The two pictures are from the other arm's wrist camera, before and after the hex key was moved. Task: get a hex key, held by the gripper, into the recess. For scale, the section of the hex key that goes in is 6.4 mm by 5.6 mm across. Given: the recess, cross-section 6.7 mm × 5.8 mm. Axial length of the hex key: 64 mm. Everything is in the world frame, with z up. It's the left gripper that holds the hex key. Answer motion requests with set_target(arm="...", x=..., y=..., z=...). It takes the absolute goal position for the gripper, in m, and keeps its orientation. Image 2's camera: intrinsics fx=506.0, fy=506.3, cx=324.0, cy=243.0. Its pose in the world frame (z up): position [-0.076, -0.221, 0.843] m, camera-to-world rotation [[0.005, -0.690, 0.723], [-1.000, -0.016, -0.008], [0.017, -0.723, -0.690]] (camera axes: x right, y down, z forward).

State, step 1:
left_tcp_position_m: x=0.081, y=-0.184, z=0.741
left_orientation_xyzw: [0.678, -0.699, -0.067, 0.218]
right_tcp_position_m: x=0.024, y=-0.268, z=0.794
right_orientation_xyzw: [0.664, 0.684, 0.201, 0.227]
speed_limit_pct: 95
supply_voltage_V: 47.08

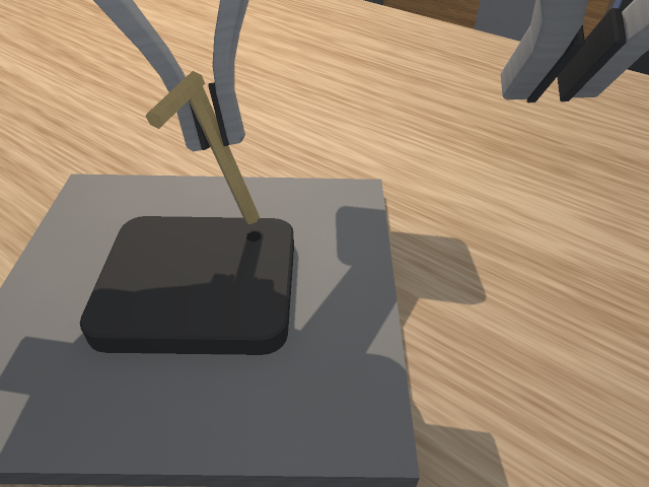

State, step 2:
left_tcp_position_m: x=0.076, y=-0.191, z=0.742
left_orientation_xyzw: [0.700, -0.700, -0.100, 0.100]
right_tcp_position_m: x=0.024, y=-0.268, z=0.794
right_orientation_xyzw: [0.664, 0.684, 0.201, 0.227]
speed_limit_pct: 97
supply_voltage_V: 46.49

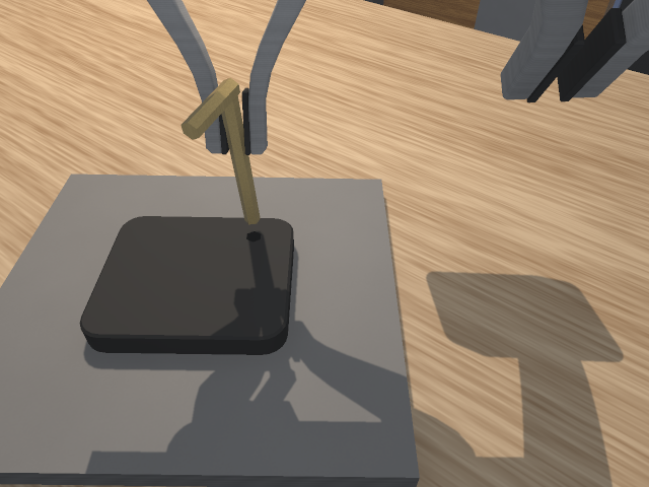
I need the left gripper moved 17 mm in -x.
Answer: set_target(arm="left", x=0.059, y=-0.191, z=0.742)

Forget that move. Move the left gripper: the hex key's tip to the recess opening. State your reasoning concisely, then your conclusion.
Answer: Now at x=0.076, y=-0.191, z=0.742
Move by x=-0.004, y=0.000, z=-0.005
x: 0.076 - 0.004 = 0.072
y: -0.191 + 0.000 = -0.191
z: 0.742 - 0.005 = 0.737
Final answer: set_target(arm="left", x=0.072, y=-0.191, z=0.737)
